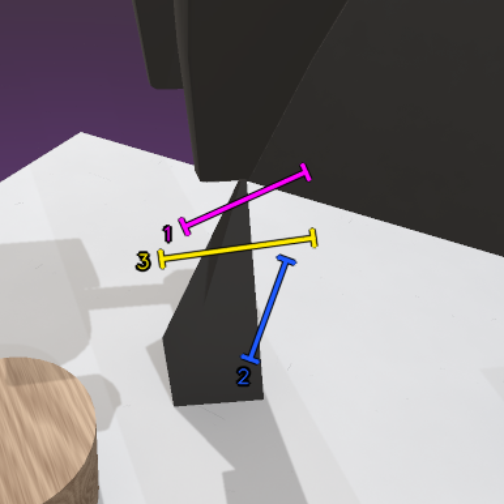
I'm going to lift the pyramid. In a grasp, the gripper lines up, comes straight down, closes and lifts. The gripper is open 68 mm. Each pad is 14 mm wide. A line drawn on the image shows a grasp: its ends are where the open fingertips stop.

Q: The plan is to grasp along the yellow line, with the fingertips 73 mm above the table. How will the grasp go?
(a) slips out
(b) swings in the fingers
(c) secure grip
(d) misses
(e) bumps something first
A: c
